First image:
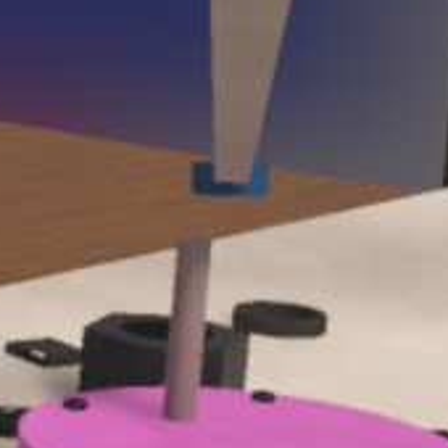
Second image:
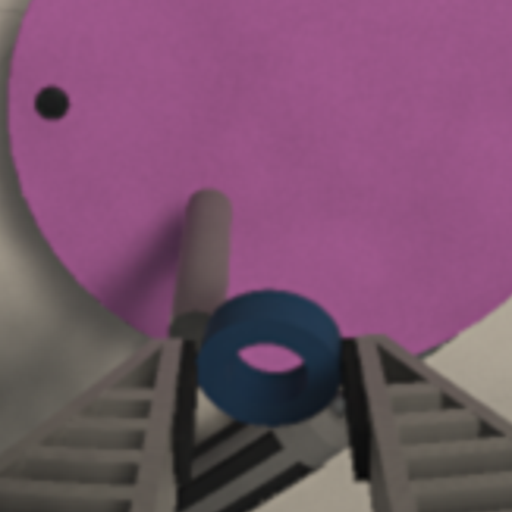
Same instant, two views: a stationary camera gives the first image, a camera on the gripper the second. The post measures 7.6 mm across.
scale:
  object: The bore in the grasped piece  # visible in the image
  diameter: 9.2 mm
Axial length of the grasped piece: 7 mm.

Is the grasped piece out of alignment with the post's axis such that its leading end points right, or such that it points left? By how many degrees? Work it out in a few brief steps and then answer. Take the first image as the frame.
Leading end at (229, 193)
10 mm back along its center line: (230, 147)
If it were straight, that would be at (233, 148)
The difference has a component of 3.3 px left
At about 4.68 px/mm, that's 3.3 / 4.68 = 0.7 mm
Its back end leans asin(0.7 / 10) = 4° that way, so its leading end points right
So: 4 degrees right
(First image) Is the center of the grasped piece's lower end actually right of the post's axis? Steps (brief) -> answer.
Leading end at (229, 193), post at (194, 239)
Gap along the axis ≈ 12.5 mm
Pushed straight on, it lands at (224, 250)
Its miss has a component of 30.4 px right
Scale that way ≈ 4.6 px/mm
Offset = 30.4 / 4.6 = 6.6 mm
So: Yes
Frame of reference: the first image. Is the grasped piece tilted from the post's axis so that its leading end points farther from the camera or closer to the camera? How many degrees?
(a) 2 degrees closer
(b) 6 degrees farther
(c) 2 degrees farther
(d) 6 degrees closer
d
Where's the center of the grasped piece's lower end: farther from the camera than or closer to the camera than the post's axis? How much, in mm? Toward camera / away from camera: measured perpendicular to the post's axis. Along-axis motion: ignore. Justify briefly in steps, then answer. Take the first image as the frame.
The first image: leading end at (229, 193), post at (194, 239)
The second image: leading end at (273, 342), post at (197, 334)
Let g be the gap along the axis, d the offset away from the first image's camera, and s the offset to the right in the first image
s ≈ 6.6 mm
In the first image it looks 10.5 mm out along the axis: 0.98 g + 0.18 d = 10.5
In the second image it looks 9.0 mm across the axis (right is positive): -0.99 d - 0.1 s = 9.0
Solving: g = 12.5 mm, d = -9.8 mm
So: 9.8 mm closer
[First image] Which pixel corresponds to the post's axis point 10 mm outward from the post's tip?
(198, 195)
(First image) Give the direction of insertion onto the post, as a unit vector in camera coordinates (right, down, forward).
[-0.06, 0.98, 0.20]
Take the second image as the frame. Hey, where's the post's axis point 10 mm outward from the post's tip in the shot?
(193, 374)
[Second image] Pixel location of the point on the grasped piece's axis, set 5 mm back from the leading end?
(269, 366)
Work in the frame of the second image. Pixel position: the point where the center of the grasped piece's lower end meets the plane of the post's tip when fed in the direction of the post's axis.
(271, 293)
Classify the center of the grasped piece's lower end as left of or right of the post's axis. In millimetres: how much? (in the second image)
9.5 mm right
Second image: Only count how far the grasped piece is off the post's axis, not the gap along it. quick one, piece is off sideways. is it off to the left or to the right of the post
to the right
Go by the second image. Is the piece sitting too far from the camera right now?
No
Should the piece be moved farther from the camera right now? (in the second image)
Yes
